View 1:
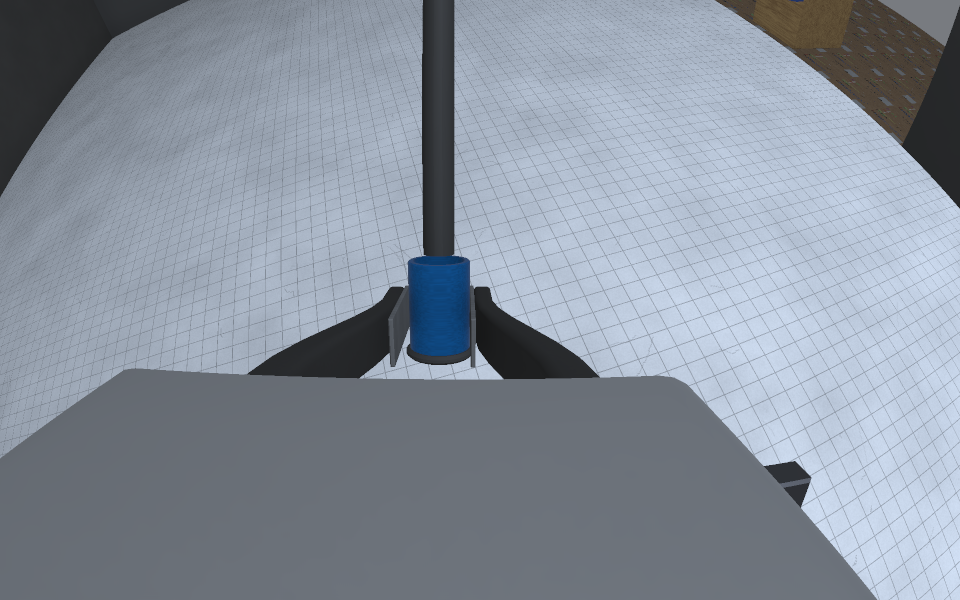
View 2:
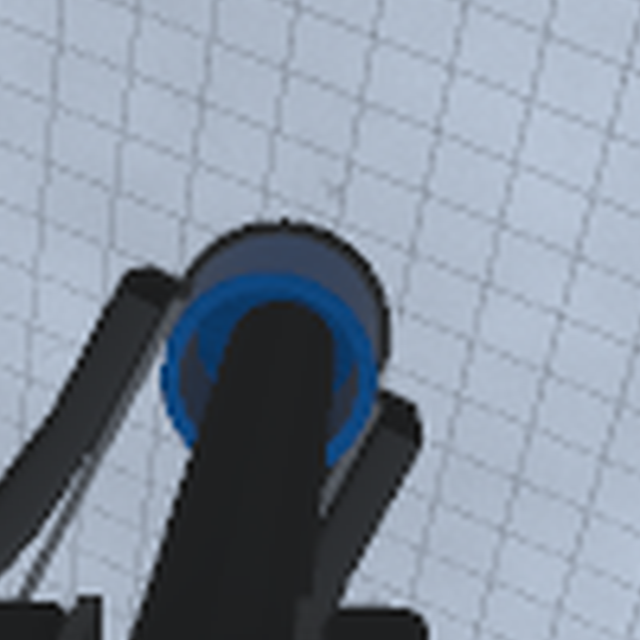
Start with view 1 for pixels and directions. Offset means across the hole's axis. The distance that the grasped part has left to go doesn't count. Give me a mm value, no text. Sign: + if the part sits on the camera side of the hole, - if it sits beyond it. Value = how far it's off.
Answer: -3.0
